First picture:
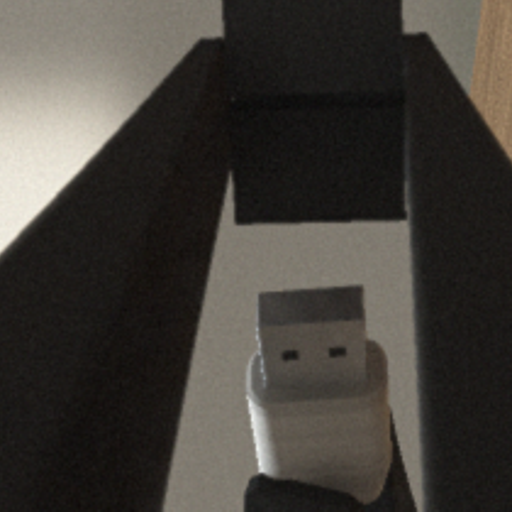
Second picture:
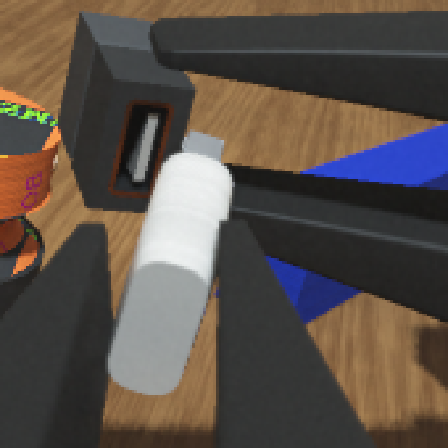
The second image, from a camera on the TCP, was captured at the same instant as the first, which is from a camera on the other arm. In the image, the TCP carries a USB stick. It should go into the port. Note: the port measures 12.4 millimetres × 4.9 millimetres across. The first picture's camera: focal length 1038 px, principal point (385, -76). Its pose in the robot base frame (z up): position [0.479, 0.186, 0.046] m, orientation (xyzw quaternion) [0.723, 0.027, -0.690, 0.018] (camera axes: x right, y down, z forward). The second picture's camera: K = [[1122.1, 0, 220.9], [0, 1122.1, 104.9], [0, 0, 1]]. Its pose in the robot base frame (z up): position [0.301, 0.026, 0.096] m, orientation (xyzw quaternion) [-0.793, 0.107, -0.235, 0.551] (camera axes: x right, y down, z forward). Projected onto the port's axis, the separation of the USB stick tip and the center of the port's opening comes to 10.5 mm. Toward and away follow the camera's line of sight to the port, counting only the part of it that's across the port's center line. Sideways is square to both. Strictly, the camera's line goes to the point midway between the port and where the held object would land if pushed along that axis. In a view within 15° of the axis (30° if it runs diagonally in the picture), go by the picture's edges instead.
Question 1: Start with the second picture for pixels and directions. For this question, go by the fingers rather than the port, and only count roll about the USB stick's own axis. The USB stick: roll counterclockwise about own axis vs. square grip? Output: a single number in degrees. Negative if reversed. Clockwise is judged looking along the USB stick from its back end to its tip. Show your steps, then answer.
Across its tip, its midline runs from (176, 172) to (211, 183)
Square in the fingers, that would run from (175, 178) to (212, 178)
So it's rolled about 18° clockwise
So: -18
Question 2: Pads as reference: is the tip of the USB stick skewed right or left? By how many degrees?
4° right
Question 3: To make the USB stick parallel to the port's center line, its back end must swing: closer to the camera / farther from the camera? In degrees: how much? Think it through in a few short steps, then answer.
Tip at (193, 178)
30 mm back along its center line: (164, 298)
If it were straight, that would be at (269, 313)
The difference has a component of 51.3 px closer to the camera
At about 8.25 px/mm, that's 51.3 / 8.25 = 6.2 mm
Its back end leans asin(6.2 / 30) = 12° that way, so its tip points farther from the camera
So: 12° farther
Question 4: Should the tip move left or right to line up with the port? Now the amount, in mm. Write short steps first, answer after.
Tip at (193, 178), port at (140, 149)
Gap along the axis ≈ 10.5 mm
Pushed straight in, it lands at (173, 141)
Its miss has a component of 32.6 px right
Scale that way ≈ 7.7 px/mm
Offset = 32.6 / 7.7 = 4.2 mm
So: 4.2 mm left
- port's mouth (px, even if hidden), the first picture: (323, 198)
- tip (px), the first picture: (310, 304)
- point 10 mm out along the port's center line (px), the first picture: (326, 278)
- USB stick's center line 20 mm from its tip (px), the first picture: (320, 408)
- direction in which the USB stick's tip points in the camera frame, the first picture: [-0.02, -0.83, -0.55]
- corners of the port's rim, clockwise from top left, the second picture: (132, 103), (169, 108), (148, 193), (112, 190)
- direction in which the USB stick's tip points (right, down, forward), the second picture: [0.07, -0.33, 0.94]
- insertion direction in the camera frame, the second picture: [-0.27, -0.39, 0.88]
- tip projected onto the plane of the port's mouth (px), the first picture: (306, 217)
